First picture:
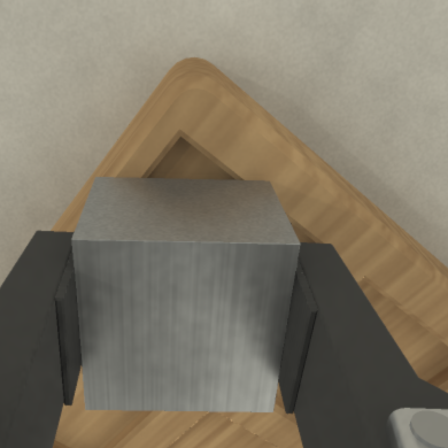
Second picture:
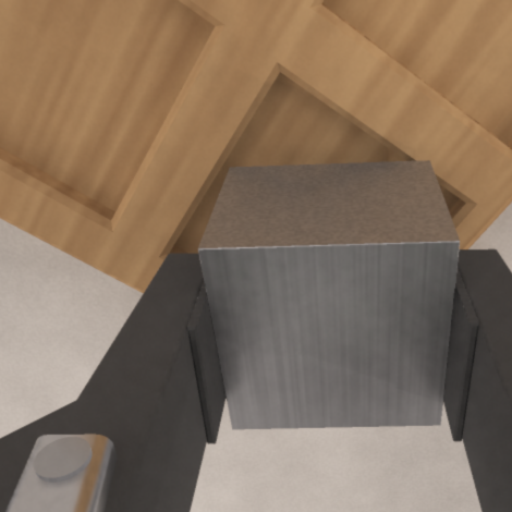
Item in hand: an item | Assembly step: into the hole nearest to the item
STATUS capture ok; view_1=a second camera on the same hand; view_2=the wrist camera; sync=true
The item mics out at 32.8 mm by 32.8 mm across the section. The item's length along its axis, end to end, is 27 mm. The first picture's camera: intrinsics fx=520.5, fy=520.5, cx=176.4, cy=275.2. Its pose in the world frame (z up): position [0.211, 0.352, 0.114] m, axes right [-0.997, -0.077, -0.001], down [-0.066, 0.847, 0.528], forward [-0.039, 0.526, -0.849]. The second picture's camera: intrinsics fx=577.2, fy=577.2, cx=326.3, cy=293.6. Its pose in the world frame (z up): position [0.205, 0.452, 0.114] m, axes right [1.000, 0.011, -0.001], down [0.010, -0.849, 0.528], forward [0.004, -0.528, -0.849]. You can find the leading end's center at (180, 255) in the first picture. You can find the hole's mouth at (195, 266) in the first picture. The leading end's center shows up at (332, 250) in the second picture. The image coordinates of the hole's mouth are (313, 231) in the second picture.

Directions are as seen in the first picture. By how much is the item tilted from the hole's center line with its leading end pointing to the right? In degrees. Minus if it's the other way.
-0.7

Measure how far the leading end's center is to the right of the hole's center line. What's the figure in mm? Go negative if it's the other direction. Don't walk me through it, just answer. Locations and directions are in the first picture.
-3.0

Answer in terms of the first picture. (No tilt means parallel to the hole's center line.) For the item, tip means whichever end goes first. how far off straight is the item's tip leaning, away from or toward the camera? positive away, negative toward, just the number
+2.3°

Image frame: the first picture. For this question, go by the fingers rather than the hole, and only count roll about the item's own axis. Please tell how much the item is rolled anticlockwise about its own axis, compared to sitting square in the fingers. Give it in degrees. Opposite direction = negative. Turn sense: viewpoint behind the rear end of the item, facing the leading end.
1.3

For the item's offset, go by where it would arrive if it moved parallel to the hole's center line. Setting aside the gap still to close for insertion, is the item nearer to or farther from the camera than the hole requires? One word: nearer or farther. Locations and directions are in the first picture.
nearer

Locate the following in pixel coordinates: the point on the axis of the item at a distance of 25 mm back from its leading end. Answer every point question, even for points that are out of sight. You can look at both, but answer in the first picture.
(182, 326)

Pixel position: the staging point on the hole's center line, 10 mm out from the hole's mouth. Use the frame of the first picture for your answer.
(196, 292)

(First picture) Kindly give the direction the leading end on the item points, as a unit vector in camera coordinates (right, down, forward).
[-0.01, -0.49, 0.87]

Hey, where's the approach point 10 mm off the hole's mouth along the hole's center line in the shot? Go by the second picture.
(312, 258)

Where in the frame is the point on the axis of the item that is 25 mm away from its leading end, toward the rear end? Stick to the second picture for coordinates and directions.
(332, 337)

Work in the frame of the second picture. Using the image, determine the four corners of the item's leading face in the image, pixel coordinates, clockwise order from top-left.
(229, 166), (429, 160), (419, 321), (252, 325)

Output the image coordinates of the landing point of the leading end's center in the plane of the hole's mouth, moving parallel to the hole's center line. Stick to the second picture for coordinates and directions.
(332, 246)

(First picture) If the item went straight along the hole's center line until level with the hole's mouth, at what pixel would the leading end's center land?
(180, 252)

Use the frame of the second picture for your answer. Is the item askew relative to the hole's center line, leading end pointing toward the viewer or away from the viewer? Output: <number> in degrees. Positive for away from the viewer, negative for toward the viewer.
-2.3

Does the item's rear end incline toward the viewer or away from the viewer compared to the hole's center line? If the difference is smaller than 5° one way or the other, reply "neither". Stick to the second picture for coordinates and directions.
neither
